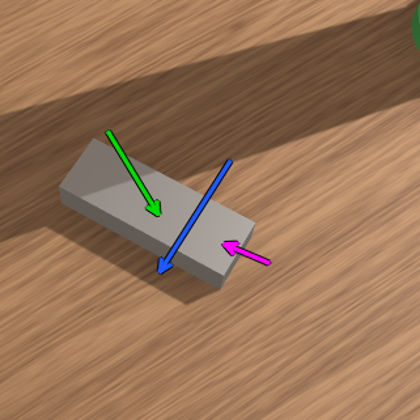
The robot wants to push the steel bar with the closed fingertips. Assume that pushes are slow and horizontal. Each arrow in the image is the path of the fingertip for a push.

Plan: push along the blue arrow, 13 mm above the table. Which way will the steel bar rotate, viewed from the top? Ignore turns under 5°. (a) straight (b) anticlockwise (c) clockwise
c

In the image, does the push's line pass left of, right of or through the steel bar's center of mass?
Right of it

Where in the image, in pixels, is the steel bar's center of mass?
[155, 212]

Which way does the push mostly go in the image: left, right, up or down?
down

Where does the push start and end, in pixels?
From [229, 161] to [160, 271]
